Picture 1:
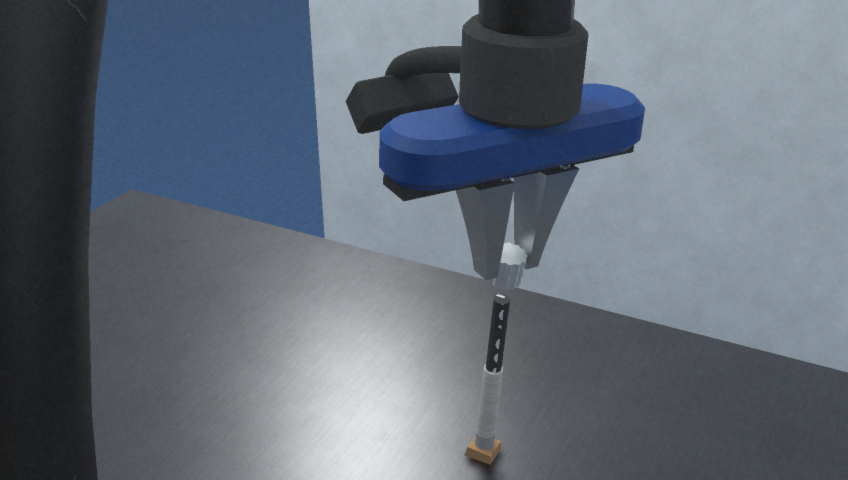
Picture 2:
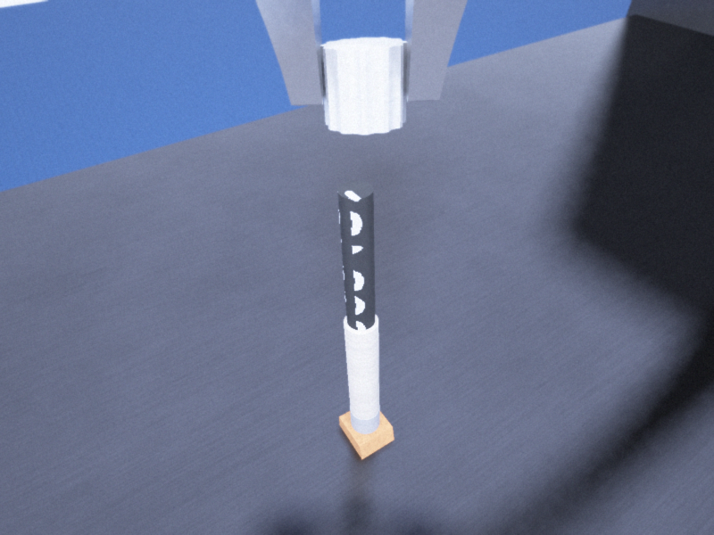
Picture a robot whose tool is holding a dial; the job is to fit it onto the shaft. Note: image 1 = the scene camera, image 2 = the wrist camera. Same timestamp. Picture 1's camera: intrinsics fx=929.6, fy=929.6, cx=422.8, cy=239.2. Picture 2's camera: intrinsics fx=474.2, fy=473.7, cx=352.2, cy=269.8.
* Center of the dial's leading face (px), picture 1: (503, 278)
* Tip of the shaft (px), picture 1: (501, 299)
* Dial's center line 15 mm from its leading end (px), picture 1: (508, 256)
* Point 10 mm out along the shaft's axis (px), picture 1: (503, 283)
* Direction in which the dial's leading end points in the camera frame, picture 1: [-0.12, 0.79, 0.60]
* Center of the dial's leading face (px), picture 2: (365, 122)
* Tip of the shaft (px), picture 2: (355, 189)
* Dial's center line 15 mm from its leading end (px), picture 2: (363, 52)
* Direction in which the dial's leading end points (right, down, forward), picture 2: [0.04, 0.84, 0.54]
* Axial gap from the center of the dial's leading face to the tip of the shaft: 15.8 mm
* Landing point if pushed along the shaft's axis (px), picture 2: (367, 182)
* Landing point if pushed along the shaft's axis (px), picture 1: (500, 303)
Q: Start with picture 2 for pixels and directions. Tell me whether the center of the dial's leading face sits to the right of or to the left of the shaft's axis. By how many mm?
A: Right, 3.0 mm
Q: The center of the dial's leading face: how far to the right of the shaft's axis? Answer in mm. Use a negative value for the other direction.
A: 3.0
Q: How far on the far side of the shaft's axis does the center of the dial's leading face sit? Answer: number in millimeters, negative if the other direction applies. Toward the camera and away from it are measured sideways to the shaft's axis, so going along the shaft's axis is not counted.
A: 3.3
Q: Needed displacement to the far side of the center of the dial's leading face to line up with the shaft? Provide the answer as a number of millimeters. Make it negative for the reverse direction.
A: -3.3
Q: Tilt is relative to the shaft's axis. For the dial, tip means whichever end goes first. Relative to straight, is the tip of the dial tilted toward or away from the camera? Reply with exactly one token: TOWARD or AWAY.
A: TOWARD
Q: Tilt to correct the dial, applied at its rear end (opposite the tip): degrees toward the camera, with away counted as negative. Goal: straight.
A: 7.4°
